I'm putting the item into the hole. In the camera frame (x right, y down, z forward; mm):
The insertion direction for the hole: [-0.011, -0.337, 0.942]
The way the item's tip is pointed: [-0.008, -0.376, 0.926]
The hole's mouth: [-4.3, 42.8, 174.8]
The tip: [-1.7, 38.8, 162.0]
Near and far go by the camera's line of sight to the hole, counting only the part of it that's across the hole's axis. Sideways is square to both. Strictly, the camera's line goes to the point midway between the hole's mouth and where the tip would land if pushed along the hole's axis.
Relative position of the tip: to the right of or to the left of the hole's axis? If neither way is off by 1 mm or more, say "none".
right
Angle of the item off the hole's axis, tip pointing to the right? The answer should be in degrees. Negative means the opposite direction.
0
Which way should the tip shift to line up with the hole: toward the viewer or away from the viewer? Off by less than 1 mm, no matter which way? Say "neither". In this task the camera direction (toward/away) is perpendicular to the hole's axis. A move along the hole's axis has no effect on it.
away
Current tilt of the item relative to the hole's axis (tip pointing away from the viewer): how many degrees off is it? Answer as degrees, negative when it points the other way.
-2
